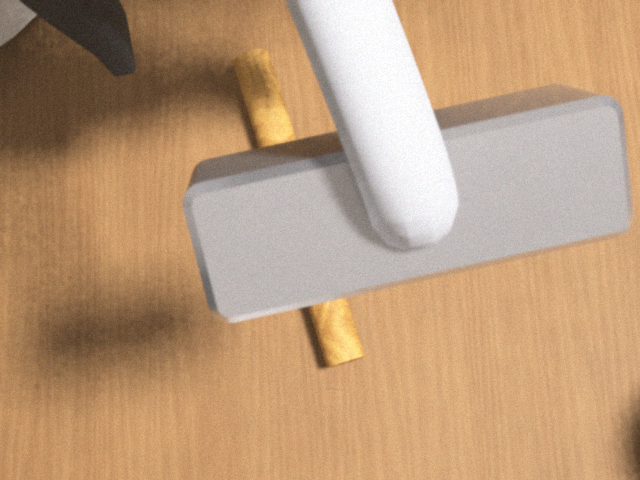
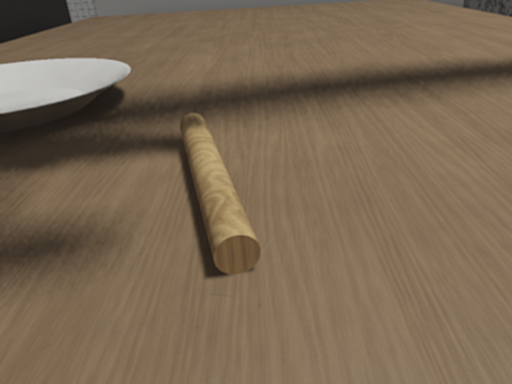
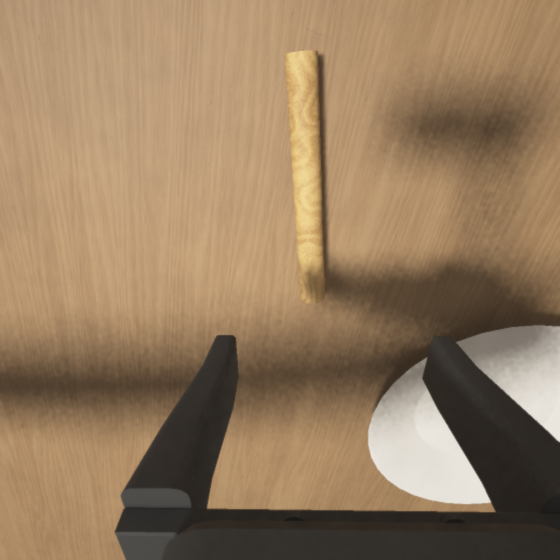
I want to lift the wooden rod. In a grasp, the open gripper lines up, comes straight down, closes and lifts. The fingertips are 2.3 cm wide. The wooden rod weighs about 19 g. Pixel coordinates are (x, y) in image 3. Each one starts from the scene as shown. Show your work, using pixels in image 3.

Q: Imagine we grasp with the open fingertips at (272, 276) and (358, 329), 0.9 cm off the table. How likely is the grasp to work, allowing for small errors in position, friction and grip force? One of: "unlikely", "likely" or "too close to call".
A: Way in: clear.
The fingers overlap it by 0.8 cm from their tips.
They only catch its edge, so the first finger pushes it aside.
Answer: unlikely

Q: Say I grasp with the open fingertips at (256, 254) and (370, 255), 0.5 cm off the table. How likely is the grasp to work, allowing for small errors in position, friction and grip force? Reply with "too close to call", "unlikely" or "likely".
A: Way in: clear.
The fingers overlap it by 1.2 cm from their tips.
Width at the pads: 1.8 cm
Once gripped, the pads press on it head-on.
Weight: about 19 g
Center of mass: (307, 194), 4.1 cm horizontally from the middle of where it's gripped
The pads can hold that.
Answer: likely

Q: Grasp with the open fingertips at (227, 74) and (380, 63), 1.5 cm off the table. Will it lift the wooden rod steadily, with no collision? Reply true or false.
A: Way in: clear.
The fingers overlap it by 0.2 cm from their tips.
They meet a corner or a slope.
That's too steep for friction to hold.
Answer: false
